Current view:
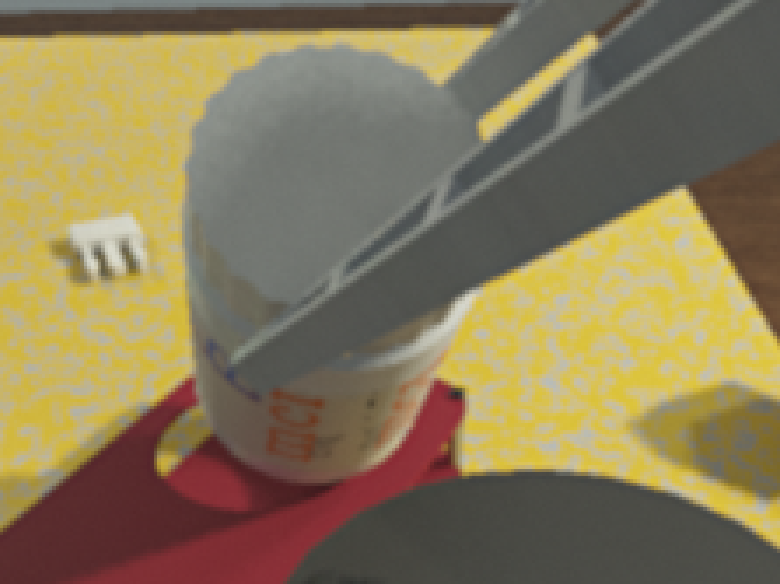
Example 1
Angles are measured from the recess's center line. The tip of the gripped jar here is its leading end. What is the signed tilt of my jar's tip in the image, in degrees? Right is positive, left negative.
-5.4°
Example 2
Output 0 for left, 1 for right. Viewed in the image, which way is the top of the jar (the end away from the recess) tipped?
1
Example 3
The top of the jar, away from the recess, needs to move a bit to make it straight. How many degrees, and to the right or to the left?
5.4° to the left
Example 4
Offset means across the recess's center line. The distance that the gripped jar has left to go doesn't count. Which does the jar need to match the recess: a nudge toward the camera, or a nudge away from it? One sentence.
It needs a nudge away from the camera.
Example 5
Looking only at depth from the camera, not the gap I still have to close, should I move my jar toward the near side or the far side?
Toward the far side.
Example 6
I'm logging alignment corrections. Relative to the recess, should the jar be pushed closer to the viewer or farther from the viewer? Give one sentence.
It should be pushed farther from the viewer.
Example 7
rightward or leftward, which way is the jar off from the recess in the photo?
rightward
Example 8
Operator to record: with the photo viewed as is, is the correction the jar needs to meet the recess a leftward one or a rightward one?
Leftward
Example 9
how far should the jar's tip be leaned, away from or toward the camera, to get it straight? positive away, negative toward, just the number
-32.6°
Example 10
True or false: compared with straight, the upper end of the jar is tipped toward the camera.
True
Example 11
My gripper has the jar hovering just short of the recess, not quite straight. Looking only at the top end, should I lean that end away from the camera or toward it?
Away from the camera.
